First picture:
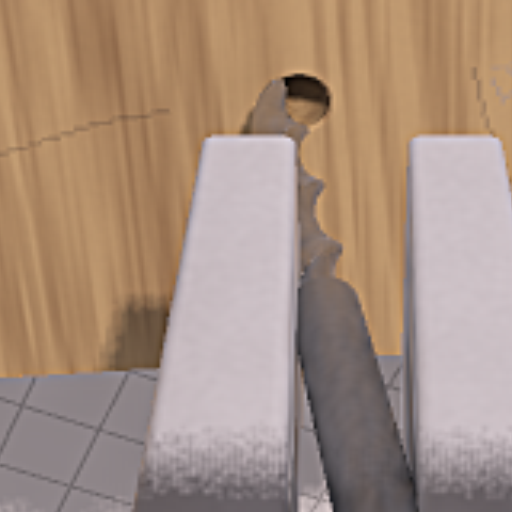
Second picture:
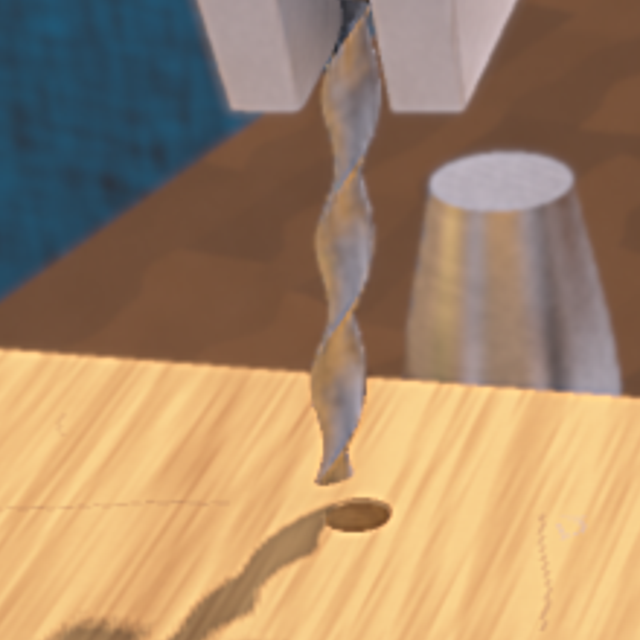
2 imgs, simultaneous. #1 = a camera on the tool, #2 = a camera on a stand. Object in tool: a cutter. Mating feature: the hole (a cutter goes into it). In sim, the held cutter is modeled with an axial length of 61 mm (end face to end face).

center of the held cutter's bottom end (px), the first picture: (272, 104)
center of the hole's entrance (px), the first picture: (299, 104)
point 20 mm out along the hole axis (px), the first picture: (311, 259)
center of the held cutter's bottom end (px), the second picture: (334, 477)
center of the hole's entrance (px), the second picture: (357, 514)
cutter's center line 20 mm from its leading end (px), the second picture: (346, 197)
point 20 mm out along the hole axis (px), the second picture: (336, 250)
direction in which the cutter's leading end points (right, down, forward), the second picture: [-0.06, 0.90, 0.43]
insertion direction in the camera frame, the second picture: [0.05, 0.82, 0.56]
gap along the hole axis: 2 mm
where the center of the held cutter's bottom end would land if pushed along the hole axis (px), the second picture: (336, 503)
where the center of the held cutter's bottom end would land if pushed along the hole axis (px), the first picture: (271, 89)
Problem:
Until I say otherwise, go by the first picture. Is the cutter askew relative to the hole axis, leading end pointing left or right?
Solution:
left
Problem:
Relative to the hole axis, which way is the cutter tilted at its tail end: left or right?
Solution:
right
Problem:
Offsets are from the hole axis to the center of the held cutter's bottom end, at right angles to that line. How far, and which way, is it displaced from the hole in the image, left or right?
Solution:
2 mm left
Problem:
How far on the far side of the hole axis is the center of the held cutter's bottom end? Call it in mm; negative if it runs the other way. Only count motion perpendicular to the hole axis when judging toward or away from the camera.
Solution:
-1
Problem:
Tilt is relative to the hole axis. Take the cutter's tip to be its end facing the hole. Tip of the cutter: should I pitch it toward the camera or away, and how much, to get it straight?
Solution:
Toward, 10°
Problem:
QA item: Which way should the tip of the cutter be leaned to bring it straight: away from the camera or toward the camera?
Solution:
The tip should be leaned 10° toward the camera.
